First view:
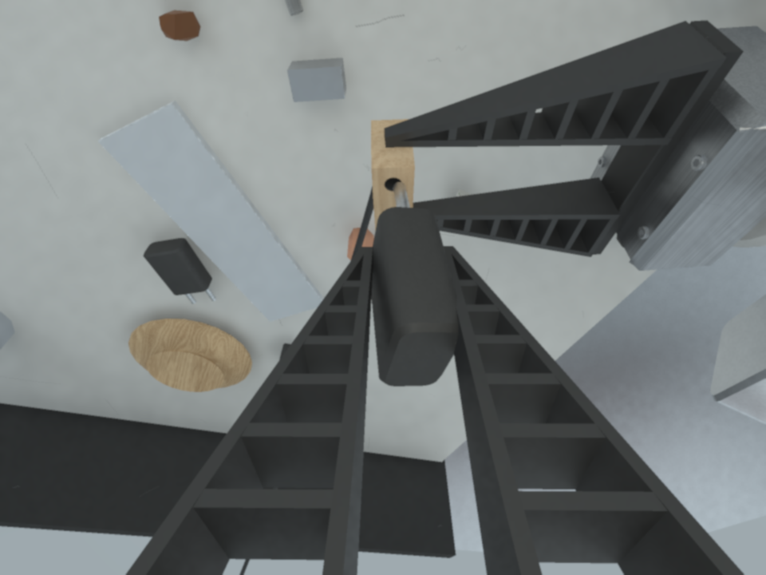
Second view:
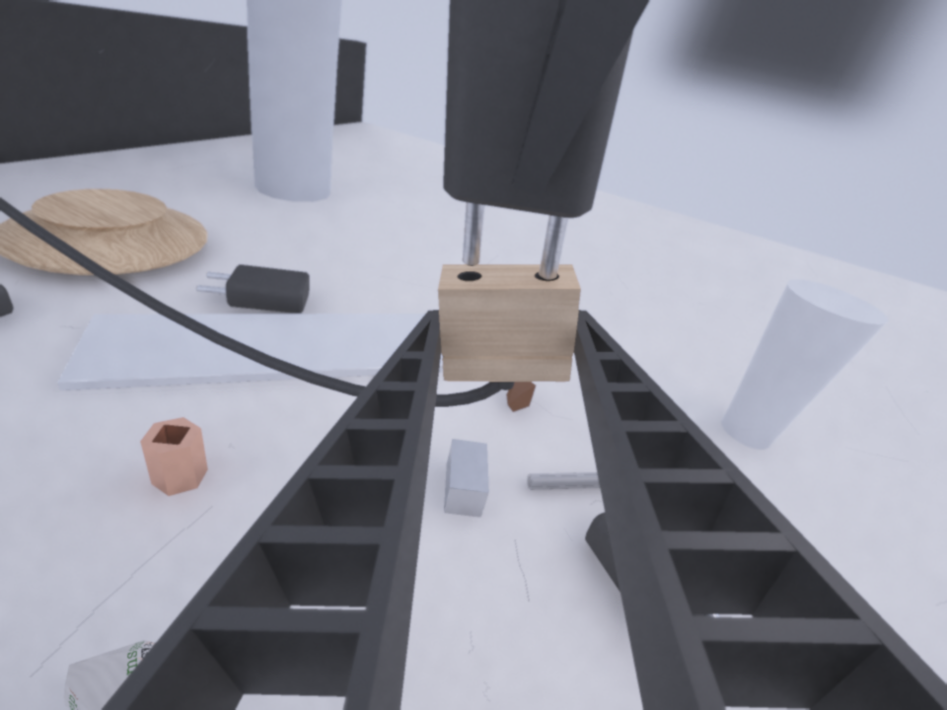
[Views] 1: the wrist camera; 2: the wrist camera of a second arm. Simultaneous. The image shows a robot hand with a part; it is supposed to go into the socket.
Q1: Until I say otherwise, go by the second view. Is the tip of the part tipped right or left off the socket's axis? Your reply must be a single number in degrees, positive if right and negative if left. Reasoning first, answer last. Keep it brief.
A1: Tip at (508, 269)
50 mm back along its center line: (541, 21)
If it were straight, that would be at (515, 19)
The difference has a component of 26.1 px right
At about 5.5 px/mm, that's 26.1 / 5.5 = 4.7 mm
Its tail end leans asin(4.7 / 50) = 5° that way, so its tip points left
So: -5

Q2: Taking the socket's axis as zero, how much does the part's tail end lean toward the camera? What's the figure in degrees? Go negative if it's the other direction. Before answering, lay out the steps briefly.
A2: If it were straight, the part would be seen about 66° from end-on
It's seen about 62° from end-on
Its tail end leans 66 - 62 = 4° toward the camera, so its tip points away from the camera
So: 4

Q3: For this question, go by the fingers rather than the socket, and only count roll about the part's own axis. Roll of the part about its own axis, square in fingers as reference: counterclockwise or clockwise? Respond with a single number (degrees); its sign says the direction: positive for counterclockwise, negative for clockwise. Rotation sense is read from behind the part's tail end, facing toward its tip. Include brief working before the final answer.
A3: Across its tip, its midline runs from (462, 261) to (556, 277)
Square in the fingers, that would run from (461, 265) to (555, 273)
So it's rolled about 11° clockwise
So: -11

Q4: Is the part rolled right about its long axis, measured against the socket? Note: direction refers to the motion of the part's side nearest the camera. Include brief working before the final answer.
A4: Across its tip, its midline runs from (462, 261) to (556, 277)
Matched to the socket, that would run from (461, 265) to (555, 273)
So it's rolled about 11° left
So: no
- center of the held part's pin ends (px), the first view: (394, 207)
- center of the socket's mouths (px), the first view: (393, 204)
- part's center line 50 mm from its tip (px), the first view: (413, 321)
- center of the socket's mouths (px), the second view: (508, 276)
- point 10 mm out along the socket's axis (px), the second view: (509, 236)
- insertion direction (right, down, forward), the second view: [0.02, 0.83, 0.56]
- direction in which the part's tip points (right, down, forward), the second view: [-0.07, 0.78, 0.62]
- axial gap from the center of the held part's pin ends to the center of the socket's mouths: 1.9 mm
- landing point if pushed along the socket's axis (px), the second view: (508, 276)
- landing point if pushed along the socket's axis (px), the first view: (393, 204)
